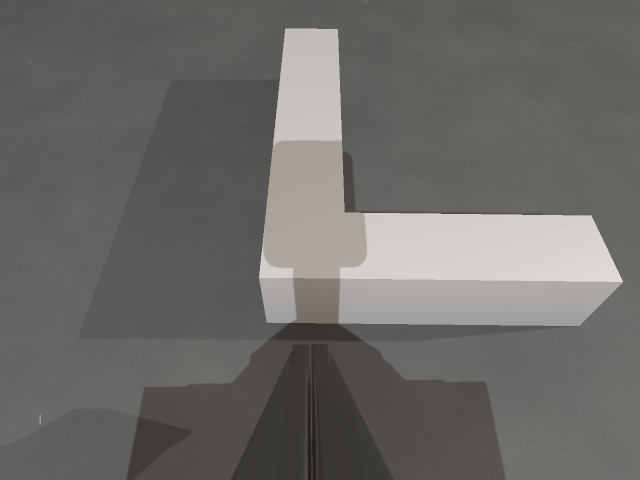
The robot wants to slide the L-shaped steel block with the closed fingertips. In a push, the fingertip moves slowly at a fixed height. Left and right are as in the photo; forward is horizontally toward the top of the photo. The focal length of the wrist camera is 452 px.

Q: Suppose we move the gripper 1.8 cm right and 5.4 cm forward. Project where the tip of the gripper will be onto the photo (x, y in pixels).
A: (359, 233)

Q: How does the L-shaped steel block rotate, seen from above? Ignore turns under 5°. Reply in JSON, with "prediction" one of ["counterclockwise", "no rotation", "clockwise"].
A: {"prediction": "no rotation"}

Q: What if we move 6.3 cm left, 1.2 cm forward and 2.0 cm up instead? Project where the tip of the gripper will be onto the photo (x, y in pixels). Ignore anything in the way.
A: (90, 301)

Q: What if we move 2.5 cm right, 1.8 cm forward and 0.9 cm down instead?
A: (383, 331)

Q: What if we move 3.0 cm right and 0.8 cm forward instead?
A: (405, 347)
